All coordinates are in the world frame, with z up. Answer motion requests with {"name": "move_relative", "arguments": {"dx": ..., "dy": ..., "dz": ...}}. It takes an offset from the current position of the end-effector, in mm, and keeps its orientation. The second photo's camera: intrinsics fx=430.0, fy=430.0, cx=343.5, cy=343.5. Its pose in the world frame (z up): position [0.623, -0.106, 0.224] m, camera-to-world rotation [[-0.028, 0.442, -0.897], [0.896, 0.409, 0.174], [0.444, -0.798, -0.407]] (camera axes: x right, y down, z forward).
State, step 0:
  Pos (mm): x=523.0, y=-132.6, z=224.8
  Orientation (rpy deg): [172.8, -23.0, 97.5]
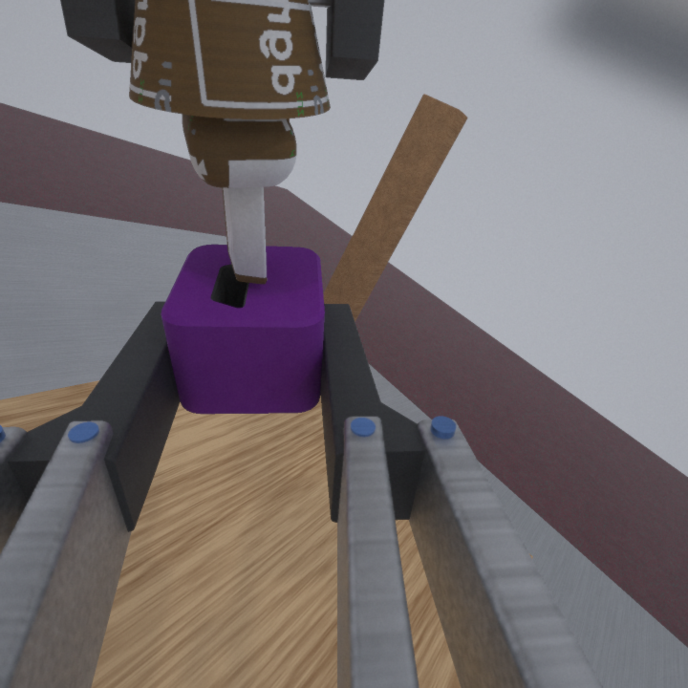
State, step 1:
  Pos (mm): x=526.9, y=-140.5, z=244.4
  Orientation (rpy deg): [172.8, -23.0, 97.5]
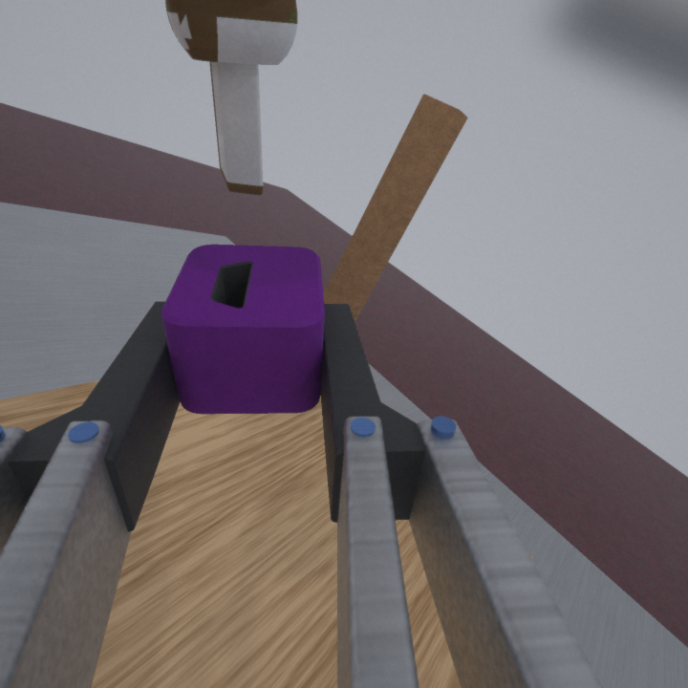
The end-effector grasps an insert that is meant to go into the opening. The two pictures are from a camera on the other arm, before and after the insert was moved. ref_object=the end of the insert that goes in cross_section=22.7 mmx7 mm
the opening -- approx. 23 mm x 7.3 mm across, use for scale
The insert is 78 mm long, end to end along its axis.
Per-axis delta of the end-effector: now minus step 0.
x=3.9, y=-7.9, z=19.6
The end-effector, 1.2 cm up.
{"name": "move_relative", "arguments": {"dx": 0.0, "dy": 0.0, "dz": 12.0}}
